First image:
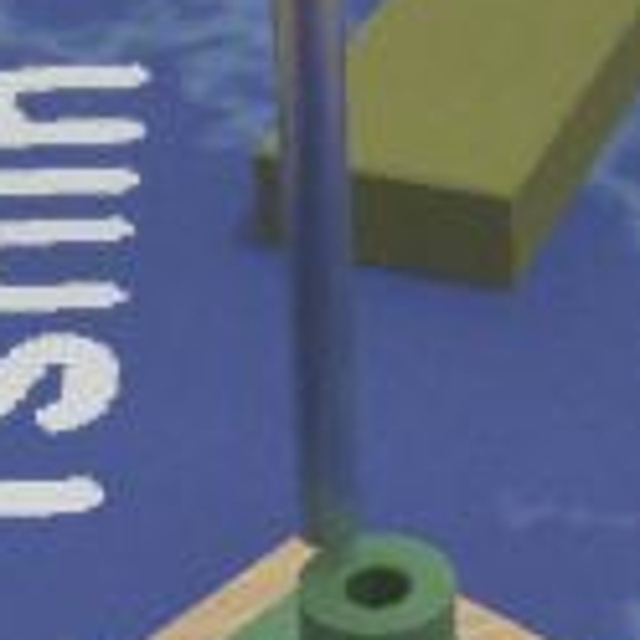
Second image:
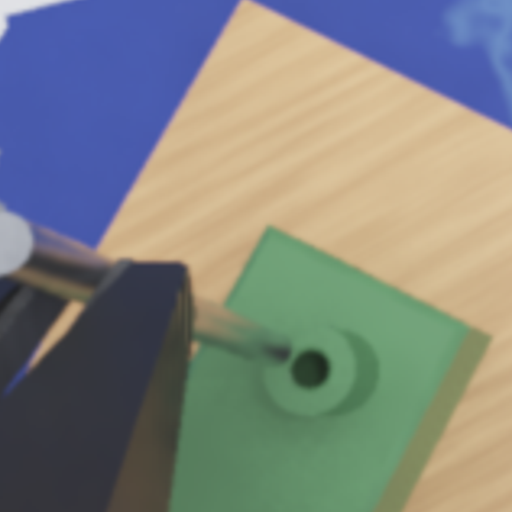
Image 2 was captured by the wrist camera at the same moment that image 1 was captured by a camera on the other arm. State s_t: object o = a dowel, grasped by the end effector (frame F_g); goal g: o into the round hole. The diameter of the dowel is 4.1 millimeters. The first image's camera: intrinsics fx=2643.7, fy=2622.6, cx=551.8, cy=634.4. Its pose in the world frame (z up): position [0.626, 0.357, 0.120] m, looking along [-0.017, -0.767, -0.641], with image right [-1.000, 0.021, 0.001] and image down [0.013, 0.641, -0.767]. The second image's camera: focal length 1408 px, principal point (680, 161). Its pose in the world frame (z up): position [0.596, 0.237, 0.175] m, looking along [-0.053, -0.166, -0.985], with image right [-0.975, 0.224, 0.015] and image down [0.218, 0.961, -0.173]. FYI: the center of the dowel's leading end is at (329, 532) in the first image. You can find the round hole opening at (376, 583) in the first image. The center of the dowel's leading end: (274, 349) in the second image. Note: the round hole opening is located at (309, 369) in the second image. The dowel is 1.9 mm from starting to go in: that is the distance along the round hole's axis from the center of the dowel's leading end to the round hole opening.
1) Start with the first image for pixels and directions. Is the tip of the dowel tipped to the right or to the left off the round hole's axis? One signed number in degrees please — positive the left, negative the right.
1
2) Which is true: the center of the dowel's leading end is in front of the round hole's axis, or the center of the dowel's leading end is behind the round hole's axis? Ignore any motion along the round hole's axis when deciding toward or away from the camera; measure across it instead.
behind
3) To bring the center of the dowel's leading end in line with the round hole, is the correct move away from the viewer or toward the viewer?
toward
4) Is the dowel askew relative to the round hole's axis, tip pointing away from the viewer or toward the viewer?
toward
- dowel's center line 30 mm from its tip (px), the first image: (311, 111)
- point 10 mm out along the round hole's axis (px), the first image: (369, 459)
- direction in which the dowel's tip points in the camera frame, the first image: [-0.02, 0.80, 0.59]
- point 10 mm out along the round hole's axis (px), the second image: (286, 366)
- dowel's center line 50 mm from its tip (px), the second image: (104, 283)
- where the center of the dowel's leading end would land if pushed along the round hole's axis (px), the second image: (278, 349)
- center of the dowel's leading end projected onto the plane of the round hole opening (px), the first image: (331, 555)
